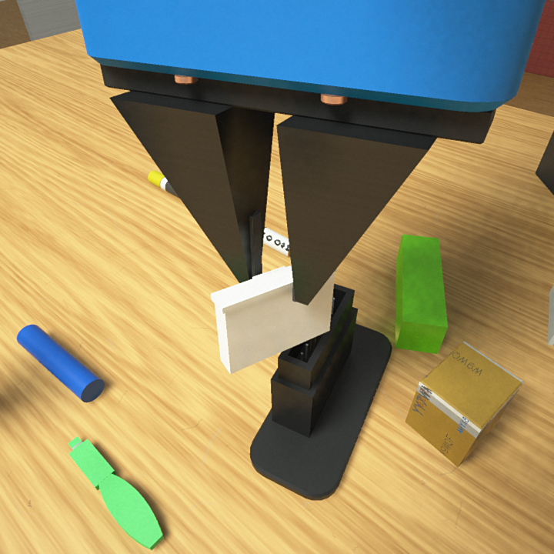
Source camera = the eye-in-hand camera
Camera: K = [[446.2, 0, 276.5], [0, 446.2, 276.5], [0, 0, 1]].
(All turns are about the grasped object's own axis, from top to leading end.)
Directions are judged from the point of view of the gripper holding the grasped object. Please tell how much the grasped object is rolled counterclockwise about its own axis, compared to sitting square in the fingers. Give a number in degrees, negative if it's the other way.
-31.2

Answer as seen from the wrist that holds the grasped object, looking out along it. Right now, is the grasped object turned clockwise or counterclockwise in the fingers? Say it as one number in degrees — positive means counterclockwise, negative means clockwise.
-31.2

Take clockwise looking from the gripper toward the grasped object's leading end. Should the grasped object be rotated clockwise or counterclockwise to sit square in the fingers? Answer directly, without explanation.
counterclockwise
